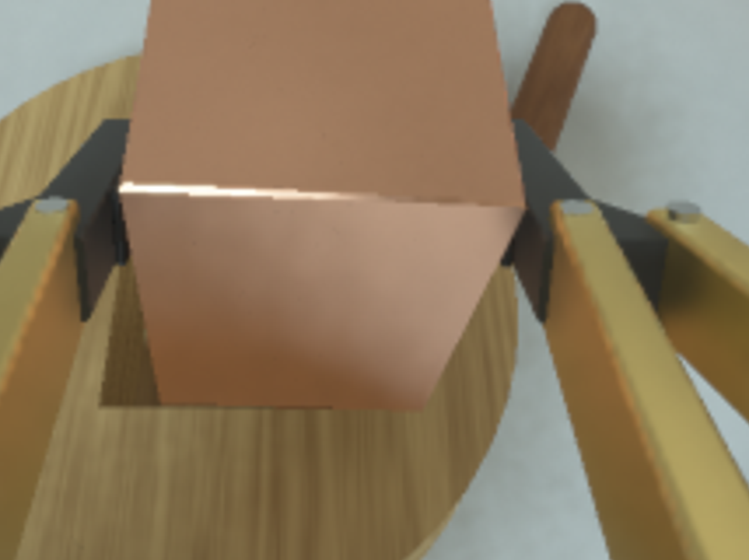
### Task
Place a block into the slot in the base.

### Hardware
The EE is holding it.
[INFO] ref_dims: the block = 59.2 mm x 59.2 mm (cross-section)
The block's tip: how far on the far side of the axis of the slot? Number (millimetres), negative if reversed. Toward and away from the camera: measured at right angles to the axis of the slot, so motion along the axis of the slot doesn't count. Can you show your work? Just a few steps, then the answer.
Tip at (294, 288), slot at (223, 299)
Gap along the axis ≈ 27.6 mm
Pushed straight in, it lands at (295, 333)
Its miss has a component of 43.1 px toward the camera
Scale that way ≈ 3.38 px/mm
Offset = 43.1 / 3.38 = 12.8 mm
=> -12.8
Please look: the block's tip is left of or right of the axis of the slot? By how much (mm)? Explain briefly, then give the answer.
Tip at (294, 288), slot at (223, 299)
Gap along the axis ≈ 27.6 mm
Pushed straight in, it lands at (295, 333)
Its miss has a component of 67.8 px right
Scale that way ≈ 3.63 px/mm
Offset = 67.8 / 3.63 = 18.7 mm
=> 18.7 mm right
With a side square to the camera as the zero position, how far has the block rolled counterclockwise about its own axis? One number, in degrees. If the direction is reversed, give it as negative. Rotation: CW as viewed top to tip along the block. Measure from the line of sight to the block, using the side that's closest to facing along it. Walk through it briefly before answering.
Across its tip, its midline runs from (176, 284) to (410, 293)
Square to the camera, that would run from (178, 274) to (410, 303)
So it's rolled about 6° counterclockwise
=> 6
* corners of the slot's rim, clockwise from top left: (129, 205), (331, 206), (333, 409), (98, 407)
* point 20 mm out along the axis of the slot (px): (217, 266)
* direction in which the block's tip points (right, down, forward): [-0.07, 0.61, 0.79]
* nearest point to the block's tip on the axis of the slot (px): (215, 252)
